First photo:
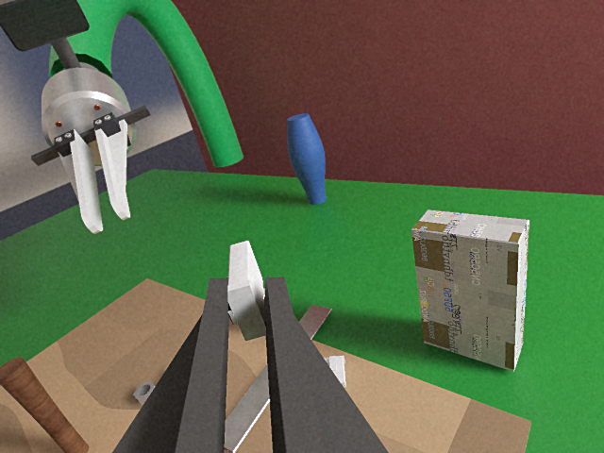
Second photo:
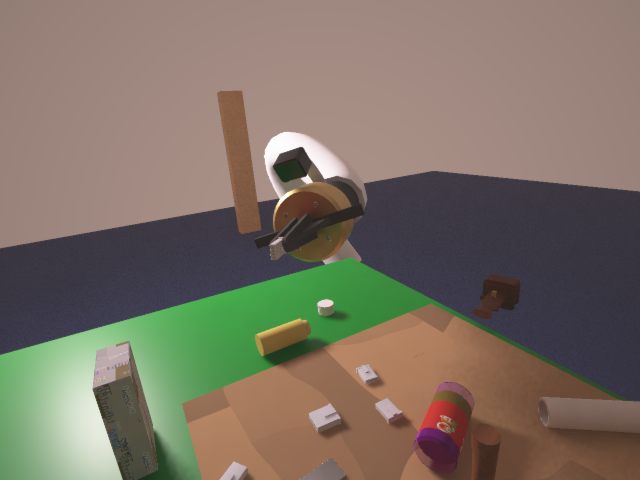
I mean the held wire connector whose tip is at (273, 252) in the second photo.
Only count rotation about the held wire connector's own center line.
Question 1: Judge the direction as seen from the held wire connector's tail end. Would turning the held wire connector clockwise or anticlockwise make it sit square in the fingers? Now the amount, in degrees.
Clockwise, 18°
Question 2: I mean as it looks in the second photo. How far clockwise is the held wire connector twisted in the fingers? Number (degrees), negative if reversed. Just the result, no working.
18
